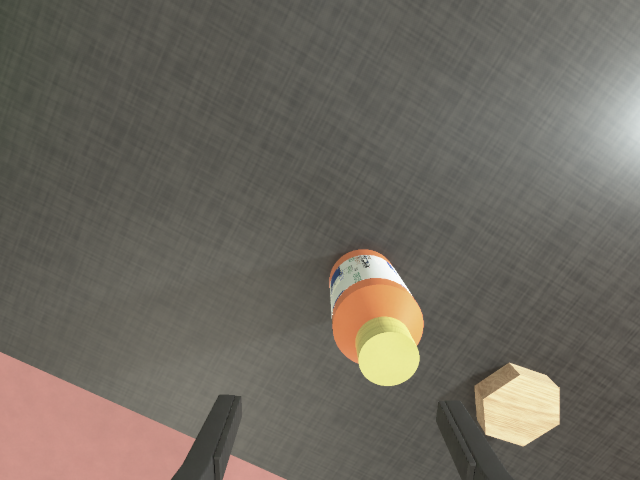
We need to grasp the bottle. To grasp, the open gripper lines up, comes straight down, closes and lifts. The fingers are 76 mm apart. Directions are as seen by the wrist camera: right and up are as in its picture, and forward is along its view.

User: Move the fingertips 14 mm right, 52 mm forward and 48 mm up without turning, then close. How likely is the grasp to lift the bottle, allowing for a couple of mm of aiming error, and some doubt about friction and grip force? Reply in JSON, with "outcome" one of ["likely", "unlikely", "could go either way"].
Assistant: {"outcome": "unlikely"}

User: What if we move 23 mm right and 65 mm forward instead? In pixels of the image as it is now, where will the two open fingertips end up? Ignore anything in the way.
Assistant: (306, 350) and (436, 353)

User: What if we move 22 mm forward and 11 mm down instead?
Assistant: (253, 404) and (419, 408)

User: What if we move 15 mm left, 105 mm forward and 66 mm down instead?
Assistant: (255, 425) and (363, 428)

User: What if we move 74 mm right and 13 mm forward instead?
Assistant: (422, 390) and (598, 395)

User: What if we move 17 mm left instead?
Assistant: (198, 405) and (392, 410)

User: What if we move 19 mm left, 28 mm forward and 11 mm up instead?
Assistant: (215, 352) and (376, 357)
